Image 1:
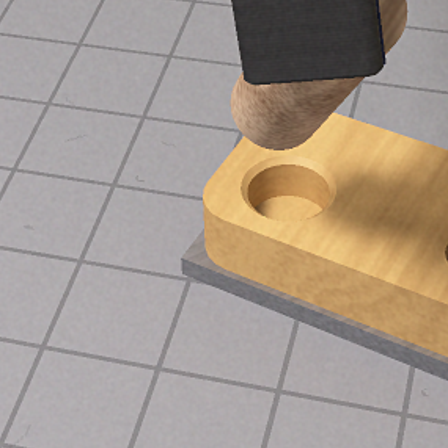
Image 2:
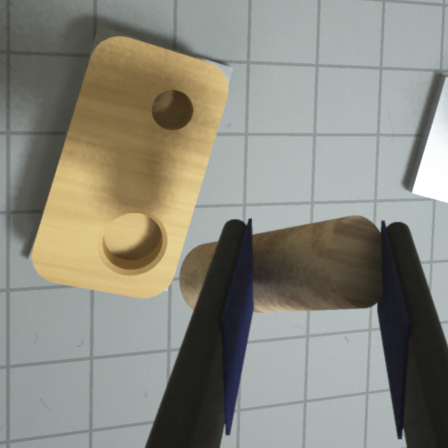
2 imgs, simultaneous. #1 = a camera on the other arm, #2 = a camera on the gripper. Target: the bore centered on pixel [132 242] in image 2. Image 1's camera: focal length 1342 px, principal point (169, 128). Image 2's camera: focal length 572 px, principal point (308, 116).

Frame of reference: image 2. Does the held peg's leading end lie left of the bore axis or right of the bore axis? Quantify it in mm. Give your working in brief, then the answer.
Leading end at (209, 278), bore at (132, 242)
Gap along the axis ≈ 41.2 mm
Pushed straight in, it lands at (194, 236)
Its miss has a component of 61.3 px right
Scale that way ≈ 3.15 px/mm
Offset = 61.3 / 3.15 = 19.5 mm
Final answer: right, 19.5 mm

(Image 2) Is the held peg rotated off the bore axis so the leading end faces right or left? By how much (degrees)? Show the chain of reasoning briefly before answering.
Leading end at (209, 278)
50 mm back along its center line: (347, 262)
If it were straight, that would be at (243, 371)
The difference has a component of 128.6 px right
At about 5.06 px/mm, that's 128.6 / 5.06 = 25.4 mm
Its rear end leans asin(25.4 / 50) = 31° that way, so its leading end points left
Final answer: left, 31 deg

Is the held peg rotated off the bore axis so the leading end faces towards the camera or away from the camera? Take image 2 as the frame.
away

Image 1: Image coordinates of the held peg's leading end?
(276, 105)

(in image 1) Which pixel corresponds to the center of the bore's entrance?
(288, 187)

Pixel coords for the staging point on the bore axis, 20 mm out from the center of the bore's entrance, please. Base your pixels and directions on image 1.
(289, 122)

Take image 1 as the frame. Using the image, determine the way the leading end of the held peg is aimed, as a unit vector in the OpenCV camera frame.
[-0.15, 0.28, 0.95]

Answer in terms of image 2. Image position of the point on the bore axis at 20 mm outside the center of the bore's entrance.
(132, 262)

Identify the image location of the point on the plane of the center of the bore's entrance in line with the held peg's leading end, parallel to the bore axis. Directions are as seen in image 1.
(275, 249)

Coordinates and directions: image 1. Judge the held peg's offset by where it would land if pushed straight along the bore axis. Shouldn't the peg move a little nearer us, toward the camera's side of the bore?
No
